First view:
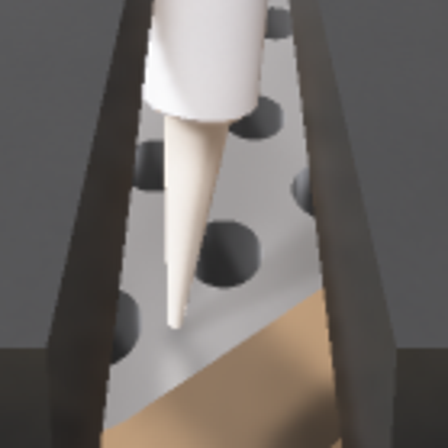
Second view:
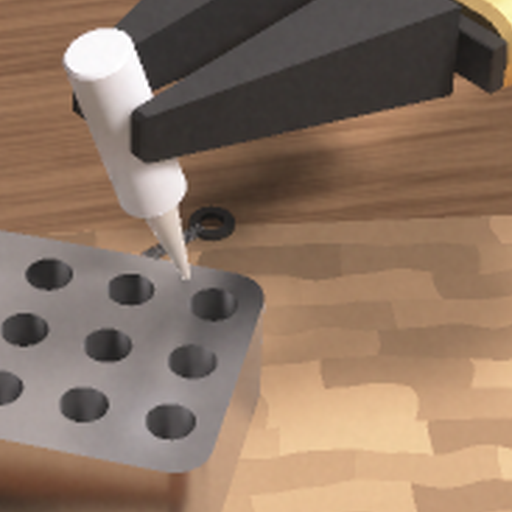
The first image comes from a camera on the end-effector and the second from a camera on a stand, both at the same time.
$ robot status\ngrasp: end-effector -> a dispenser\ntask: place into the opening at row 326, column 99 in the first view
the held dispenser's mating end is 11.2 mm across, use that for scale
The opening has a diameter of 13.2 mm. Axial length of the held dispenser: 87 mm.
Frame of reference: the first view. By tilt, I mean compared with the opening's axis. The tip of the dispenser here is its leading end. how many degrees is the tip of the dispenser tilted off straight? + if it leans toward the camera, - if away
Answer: +15°
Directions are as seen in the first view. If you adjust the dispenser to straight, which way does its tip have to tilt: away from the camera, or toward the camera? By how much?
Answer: Away from the camera, 15 degrees
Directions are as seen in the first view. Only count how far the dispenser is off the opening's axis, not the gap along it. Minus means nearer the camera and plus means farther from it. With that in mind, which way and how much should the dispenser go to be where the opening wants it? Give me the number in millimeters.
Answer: +2.4 mm
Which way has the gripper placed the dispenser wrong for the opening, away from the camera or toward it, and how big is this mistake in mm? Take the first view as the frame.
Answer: Toward the camera, 2.4 mm.
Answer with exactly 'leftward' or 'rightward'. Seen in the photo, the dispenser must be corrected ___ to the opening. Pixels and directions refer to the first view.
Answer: leftward
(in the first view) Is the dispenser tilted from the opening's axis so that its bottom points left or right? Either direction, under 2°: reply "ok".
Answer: left
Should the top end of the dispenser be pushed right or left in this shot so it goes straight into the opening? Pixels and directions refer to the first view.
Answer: Left.
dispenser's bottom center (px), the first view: [175, 322]
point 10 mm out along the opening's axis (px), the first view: [97, 272]
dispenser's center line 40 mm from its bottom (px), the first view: [203, 55]
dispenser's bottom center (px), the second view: [186, 276]
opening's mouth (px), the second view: [213, 304]
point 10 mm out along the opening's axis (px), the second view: [214, 277]
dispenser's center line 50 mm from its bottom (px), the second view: [136, 151]
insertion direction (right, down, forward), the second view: [0.01, 0.81, 0.59]
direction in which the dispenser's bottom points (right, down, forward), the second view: [0.29, 0.71, 0.64]
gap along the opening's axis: 0.0017 m
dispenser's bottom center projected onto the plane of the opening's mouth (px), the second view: [186, 281]
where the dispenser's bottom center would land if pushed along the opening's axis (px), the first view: [175, 331]
